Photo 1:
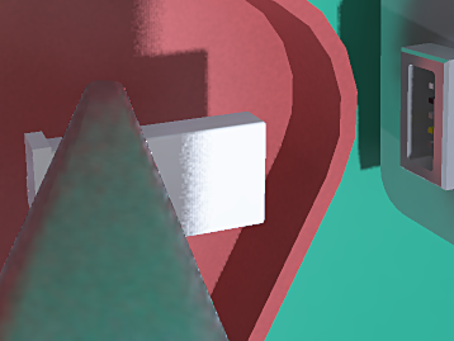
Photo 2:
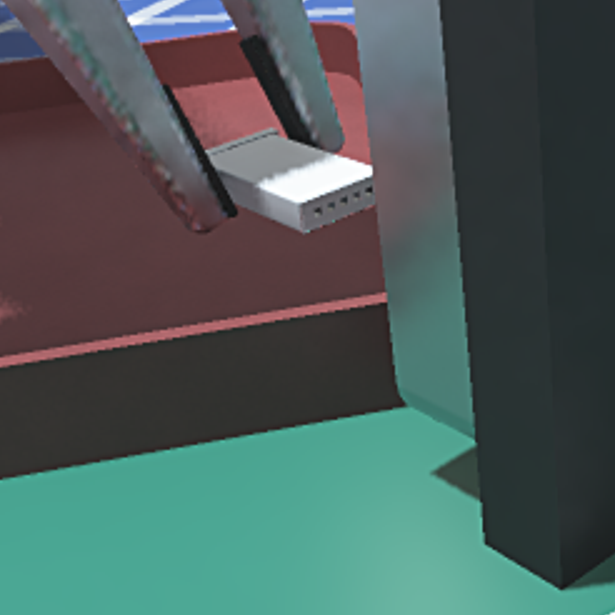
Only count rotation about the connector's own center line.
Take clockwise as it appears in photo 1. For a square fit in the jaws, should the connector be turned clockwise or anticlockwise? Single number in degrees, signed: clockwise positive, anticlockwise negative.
11
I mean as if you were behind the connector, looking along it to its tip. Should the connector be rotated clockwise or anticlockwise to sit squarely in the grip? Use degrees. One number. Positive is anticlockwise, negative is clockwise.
-11
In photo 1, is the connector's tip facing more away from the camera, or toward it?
Away
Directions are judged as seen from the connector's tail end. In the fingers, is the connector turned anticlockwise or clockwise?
Anticlockwise
